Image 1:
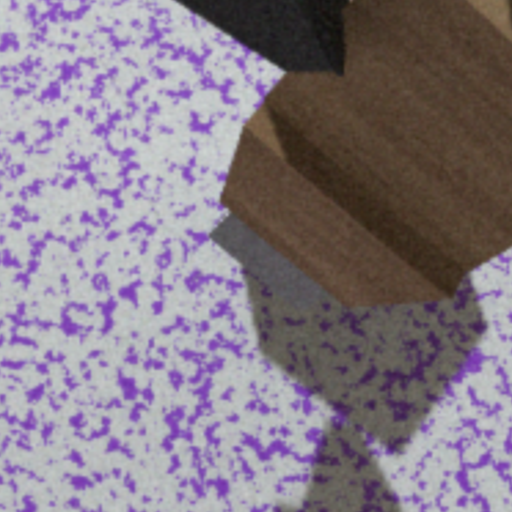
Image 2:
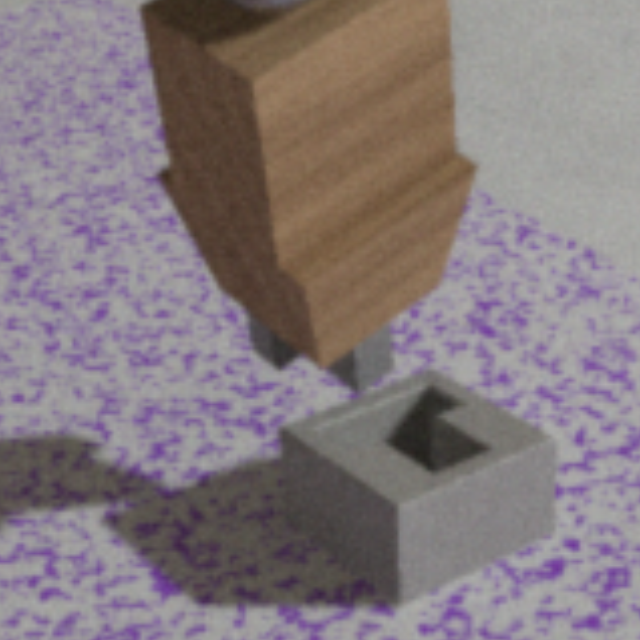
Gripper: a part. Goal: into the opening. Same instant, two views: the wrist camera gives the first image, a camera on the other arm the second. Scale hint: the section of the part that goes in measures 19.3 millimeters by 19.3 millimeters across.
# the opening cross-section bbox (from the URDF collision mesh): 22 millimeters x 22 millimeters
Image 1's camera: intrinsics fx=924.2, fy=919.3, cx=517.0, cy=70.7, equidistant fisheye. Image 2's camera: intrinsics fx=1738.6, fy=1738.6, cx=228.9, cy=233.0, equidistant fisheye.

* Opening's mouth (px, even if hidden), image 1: [352, 161]
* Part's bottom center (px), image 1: [280, 235]
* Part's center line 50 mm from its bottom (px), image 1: [447, 95]
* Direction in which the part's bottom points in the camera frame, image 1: [-0.61, 0.48, 0.63]
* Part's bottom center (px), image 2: [336, 353]
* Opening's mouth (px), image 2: [416, 432]
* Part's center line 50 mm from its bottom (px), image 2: [309, 115]
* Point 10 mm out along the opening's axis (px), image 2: [414, 374]
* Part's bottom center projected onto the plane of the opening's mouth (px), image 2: [337, 381]
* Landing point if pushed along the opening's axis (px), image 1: [278, 245]
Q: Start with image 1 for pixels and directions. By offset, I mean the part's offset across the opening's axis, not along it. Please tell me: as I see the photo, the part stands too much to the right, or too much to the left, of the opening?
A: Too much to the left
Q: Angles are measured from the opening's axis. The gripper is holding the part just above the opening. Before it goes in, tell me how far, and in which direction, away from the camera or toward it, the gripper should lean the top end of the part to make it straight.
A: 10 degrees, toward the camera
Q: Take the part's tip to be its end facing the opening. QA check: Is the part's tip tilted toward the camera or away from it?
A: The tip is tilted 10° toward the camera.
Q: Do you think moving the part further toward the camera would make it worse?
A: Yes
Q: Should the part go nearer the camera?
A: No
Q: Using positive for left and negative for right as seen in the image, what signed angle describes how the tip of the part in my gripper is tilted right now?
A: 18°
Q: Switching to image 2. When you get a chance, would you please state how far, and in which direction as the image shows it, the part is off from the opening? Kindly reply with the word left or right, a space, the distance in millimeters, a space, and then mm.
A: left 12.1 mm
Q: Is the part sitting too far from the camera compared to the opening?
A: Yes
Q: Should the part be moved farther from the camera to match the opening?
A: No
